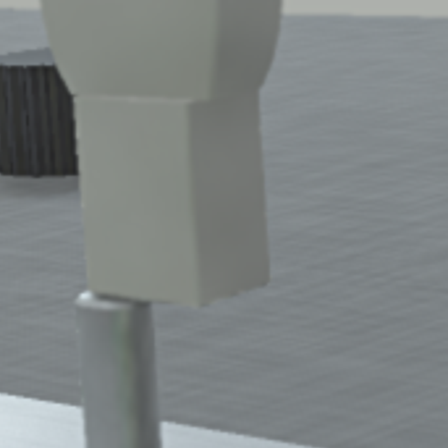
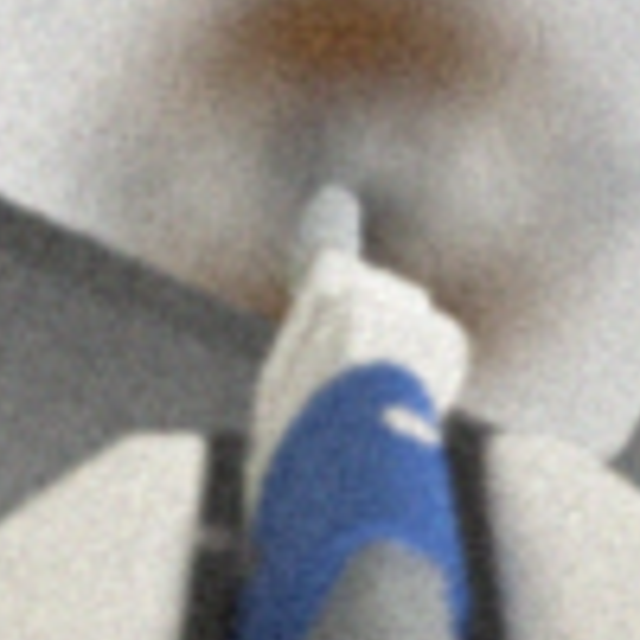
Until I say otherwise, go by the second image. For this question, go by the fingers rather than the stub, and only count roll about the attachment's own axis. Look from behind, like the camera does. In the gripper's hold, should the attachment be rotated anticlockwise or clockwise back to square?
It should be rotated anticlockwise by 25.7 degrees.
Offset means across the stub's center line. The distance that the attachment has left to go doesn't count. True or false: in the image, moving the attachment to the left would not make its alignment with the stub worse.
True
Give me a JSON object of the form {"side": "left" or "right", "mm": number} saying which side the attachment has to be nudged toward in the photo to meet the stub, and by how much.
{"side": "left", "mm": 1.7}
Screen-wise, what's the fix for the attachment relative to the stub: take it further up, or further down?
Take it further up on the screen.
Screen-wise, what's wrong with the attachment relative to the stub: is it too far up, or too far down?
It's too far down on the screen.
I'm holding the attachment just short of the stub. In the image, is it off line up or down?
down
